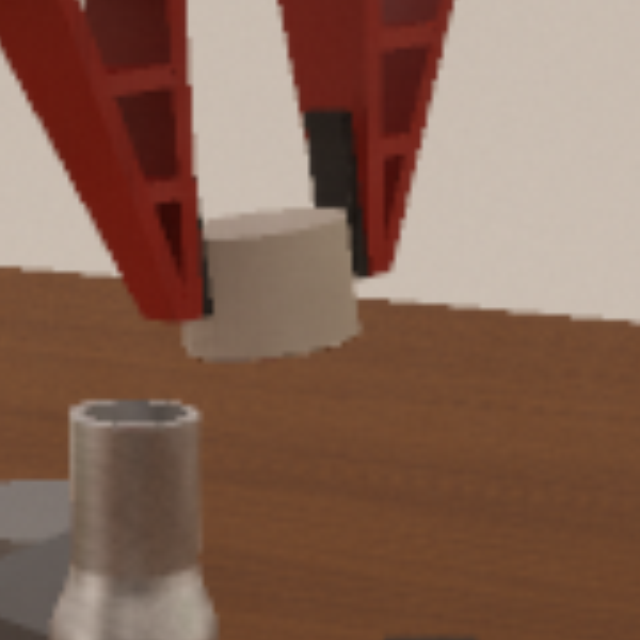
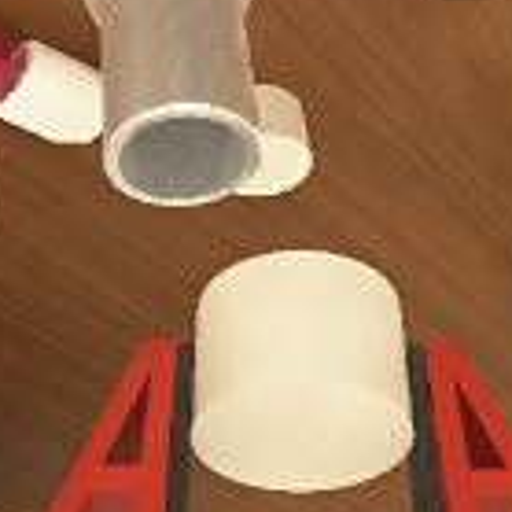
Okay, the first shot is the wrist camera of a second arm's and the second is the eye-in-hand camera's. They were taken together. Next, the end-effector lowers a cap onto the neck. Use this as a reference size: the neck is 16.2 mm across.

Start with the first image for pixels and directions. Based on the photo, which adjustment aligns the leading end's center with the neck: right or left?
left
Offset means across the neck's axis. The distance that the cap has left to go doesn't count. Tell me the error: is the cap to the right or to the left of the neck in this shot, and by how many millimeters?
To the right, 16.7 millimeters
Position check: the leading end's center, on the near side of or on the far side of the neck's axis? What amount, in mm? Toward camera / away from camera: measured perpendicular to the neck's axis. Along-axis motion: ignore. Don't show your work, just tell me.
5.8 mm to the near side
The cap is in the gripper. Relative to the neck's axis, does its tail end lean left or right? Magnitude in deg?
8° left
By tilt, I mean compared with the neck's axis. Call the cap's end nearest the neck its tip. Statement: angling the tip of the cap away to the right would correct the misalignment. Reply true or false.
false
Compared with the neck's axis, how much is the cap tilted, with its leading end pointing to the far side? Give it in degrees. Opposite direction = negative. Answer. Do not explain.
0
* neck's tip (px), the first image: (135, 412)
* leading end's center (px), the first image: (272, 342)
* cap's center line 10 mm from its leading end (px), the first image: (262, 259)
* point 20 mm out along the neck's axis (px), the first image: (135, 250)
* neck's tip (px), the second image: (184, 160)
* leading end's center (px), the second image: (298, 311)
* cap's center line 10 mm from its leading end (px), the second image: (300, 397)
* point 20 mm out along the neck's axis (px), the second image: (198, 339)
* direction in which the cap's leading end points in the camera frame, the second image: [0.00, -0.67, 0.75]
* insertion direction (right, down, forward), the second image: [-0.12, -0.72, 0.69]
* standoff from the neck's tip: 10.2 mm
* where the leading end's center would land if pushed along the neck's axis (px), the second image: (285, 230)
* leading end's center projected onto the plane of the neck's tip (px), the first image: (270, 425)
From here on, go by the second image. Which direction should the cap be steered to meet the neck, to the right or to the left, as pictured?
It should be steered to the left.
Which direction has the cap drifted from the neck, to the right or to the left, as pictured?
It has drifted to the right.
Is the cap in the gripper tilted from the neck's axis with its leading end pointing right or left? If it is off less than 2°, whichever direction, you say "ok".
right
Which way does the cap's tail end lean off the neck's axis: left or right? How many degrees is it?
7° left
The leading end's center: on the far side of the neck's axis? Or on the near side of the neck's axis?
far side
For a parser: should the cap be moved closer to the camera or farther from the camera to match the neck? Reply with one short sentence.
It should be moved closer to the camera.
